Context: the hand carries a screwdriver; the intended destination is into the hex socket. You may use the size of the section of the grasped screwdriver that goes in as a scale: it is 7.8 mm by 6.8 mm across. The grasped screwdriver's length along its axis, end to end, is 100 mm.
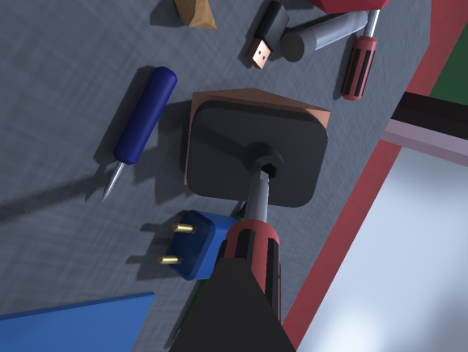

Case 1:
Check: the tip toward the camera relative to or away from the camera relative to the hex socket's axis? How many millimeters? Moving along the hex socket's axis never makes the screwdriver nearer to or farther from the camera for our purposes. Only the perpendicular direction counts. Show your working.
Tip at (260, 177), hex socket at (268, 171)
Gap along the axis ≈ 6.6 mm
Pushed straight in, it lands at (259, 171)
Its miss has a component of 1.7 px toward the camera
Scale that way ≈ 1.95 px/mm
Offset = 1.7 / 1.95 = 0.9 mm
So: toward, 0.9 mm
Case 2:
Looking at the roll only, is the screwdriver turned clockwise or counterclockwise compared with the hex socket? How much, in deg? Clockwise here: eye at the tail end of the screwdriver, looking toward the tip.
counterclockwise, 8°
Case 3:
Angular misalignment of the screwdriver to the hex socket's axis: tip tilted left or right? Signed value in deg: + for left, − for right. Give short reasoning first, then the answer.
Tip at (260, 177)
50 mm back along its center line: (252, 241)
If it were straight, that would be at (272, 245)
The difference has a component of 19.6 px left
At about 3.17 px/mm, that's 19.6 / 3.17 = 6.2 mm
Its tail end leans asin(6.2 / 50) = 7° that way, so its tip points right
So: -7
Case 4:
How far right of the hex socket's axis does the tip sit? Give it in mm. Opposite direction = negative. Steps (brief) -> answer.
Tip at (260, 177), hex socket at (268, 171)
Gap along the axis ≈ 6.6 mm
Pushed straight in, it lands at (259, 171)
Its miss has a component of 8.3 px left
Scale that way ≈ 2.15 px/mm
Offset = 8.3 / 2.15 = 3.9 mm
So: -3.9
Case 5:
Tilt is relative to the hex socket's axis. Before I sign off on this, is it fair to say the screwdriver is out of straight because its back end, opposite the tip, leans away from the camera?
No
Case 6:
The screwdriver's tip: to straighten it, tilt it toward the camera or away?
Toward, by 3°.
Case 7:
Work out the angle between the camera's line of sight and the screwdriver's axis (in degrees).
24°
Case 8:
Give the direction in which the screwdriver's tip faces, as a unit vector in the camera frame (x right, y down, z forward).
[0.13, -0.39, 0.91]
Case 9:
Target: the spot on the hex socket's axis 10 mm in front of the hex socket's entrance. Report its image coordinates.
(270, 181)
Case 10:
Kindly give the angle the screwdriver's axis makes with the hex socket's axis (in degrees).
8°
